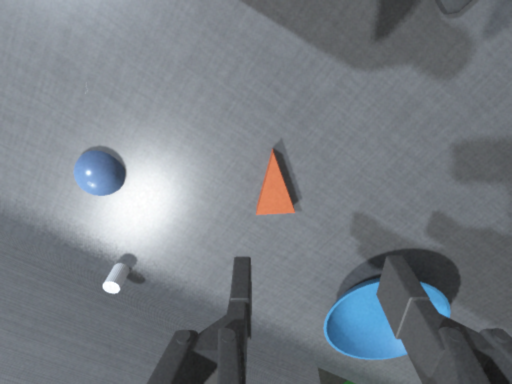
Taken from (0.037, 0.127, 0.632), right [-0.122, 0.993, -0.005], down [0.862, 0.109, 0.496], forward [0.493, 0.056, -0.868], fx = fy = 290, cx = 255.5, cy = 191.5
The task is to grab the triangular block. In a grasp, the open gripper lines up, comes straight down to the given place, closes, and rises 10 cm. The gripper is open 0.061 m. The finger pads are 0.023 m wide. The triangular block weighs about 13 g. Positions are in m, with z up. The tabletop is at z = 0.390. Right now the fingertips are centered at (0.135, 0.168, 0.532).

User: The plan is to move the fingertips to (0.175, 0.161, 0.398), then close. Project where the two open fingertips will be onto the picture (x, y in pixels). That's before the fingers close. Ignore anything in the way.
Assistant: (242, 199) and (307, 199)

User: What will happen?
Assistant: It's held firmly, and lifts cleanly.

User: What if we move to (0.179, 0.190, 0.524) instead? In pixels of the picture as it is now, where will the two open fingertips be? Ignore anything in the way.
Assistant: (281, 323) and (387, 322)

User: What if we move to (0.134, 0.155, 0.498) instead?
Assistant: (232, 227) and (338, 226)

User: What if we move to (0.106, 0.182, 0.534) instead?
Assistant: (294, 234) and (439, 232)

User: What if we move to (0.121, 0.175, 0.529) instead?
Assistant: (271, 250) and (405, 249)

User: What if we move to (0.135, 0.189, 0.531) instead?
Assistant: (295, 278) and (422, 277)

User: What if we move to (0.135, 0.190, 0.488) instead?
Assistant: (289, 226) and (389, 225)

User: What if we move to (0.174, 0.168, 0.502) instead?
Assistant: (245, 284) and (342, 283)

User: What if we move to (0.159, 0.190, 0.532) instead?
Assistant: (289, 313) and (408, 312)
